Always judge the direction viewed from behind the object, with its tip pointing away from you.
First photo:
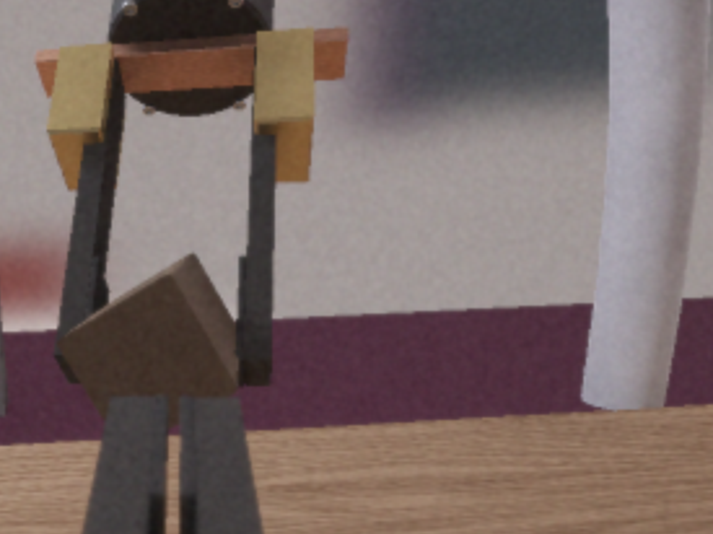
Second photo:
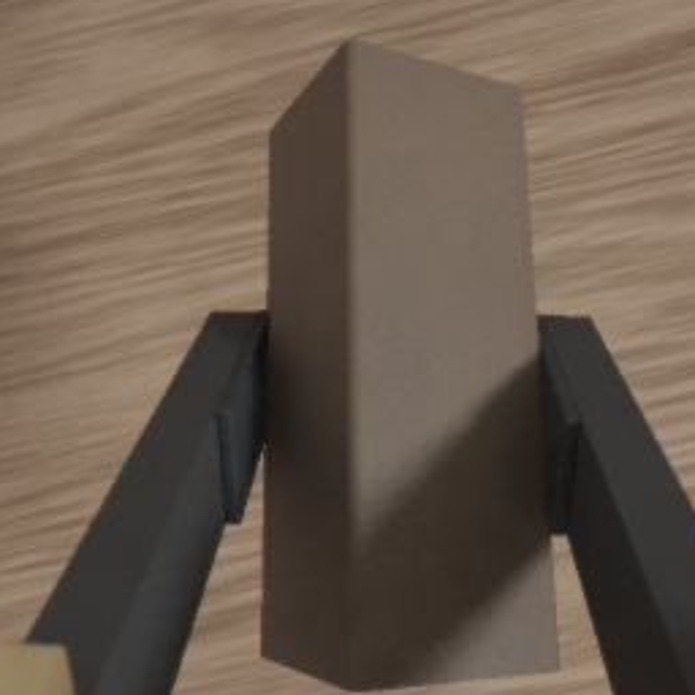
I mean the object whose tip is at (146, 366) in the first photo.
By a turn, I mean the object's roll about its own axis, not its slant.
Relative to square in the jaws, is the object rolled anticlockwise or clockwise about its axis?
Clockwise
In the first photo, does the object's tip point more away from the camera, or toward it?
Toward
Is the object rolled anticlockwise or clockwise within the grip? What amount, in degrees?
30 deg clockwise
